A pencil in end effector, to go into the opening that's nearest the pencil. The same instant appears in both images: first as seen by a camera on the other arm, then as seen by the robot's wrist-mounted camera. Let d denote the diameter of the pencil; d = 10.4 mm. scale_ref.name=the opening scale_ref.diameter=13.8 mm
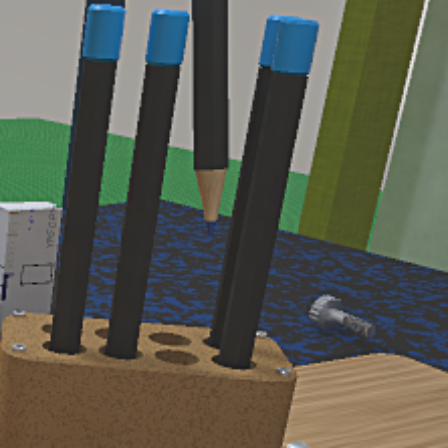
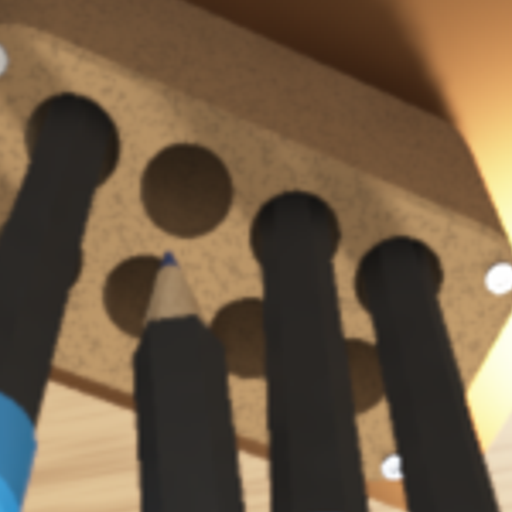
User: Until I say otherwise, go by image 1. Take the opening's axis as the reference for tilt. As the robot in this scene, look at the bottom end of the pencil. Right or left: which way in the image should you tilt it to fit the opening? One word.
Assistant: left

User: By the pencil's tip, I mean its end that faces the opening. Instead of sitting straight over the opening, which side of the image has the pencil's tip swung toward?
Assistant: Right

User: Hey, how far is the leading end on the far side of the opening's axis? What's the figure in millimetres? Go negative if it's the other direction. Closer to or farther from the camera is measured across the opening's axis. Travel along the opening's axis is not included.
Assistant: -4.5

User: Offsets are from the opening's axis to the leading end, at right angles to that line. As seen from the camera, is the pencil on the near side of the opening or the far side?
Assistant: near

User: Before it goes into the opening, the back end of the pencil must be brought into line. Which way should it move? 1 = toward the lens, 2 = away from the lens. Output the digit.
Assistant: 1

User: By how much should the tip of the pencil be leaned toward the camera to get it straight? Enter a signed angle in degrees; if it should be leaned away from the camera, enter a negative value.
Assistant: -6°
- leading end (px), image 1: [211, 237]
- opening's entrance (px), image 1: [177, 357]
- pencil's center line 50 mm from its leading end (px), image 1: [210, 56]
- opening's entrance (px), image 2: [186, 191]
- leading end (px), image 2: [168, 254]
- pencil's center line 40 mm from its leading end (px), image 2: [189, 476]
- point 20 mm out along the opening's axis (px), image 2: [181, 243]
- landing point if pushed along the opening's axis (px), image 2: [179, 150]
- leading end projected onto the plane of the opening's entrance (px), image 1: [188, 363]

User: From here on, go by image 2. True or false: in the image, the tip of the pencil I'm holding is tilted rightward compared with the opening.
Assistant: False

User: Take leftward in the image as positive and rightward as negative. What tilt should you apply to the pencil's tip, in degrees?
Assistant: -6°

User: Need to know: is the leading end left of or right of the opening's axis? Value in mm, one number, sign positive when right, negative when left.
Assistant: -1.5
